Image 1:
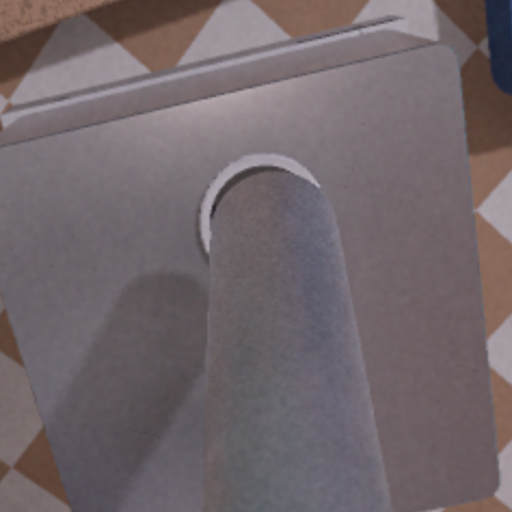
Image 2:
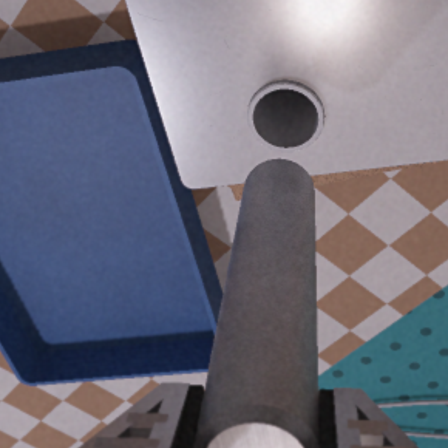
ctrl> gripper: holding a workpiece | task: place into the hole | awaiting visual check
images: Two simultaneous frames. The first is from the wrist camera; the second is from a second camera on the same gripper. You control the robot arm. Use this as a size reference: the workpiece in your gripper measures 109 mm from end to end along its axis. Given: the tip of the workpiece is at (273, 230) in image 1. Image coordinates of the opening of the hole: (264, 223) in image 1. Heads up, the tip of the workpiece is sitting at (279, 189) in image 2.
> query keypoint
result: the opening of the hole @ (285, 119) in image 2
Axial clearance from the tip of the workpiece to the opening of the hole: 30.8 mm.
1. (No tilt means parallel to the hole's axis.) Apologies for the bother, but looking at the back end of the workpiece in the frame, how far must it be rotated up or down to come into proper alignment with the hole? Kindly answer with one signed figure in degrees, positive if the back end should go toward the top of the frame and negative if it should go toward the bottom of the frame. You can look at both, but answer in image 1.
+12°

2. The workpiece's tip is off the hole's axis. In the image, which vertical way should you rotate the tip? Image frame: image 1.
Down

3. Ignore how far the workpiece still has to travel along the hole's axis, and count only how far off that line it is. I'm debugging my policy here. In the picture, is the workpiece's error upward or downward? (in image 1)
Upward

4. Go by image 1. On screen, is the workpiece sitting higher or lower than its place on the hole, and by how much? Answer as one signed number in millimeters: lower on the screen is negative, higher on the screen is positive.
+5.0 mm
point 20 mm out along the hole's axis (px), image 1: (270, 247)
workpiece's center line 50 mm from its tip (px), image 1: (286, 398)
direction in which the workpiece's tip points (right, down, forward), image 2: [0.02, -0.49, 0.87]
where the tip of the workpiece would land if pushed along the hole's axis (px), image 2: (285, 133)
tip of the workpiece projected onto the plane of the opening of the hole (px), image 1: (263, 195)
